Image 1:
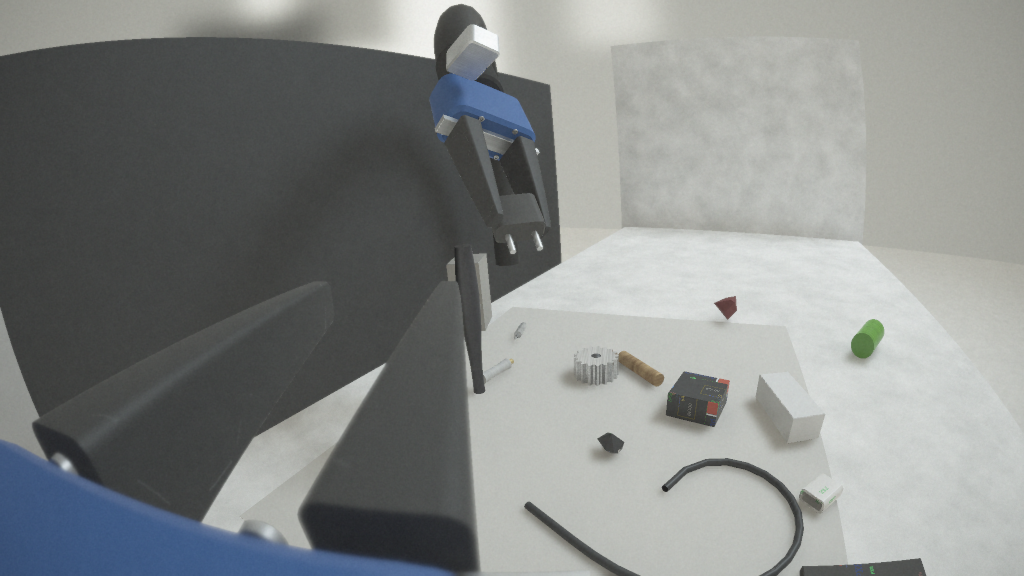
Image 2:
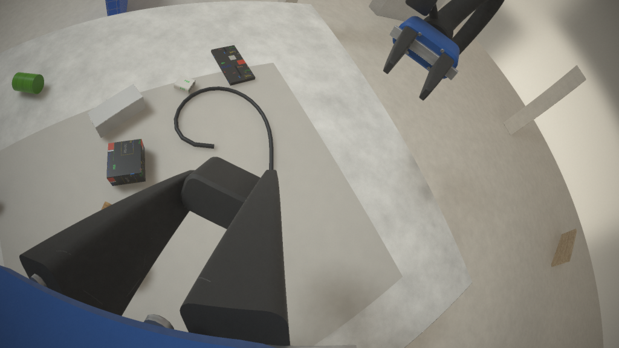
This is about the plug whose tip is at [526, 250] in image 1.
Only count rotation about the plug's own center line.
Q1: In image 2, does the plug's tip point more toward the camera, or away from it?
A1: Away
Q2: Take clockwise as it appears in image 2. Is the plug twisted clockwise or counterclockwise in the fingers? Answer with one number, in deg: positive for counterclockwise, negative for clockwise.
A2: -27.3
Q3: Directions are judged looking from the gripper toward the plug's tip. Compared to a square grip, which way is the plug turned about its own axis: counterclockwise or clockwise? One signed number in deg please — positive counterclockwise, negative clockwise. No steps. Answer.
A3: -27.3
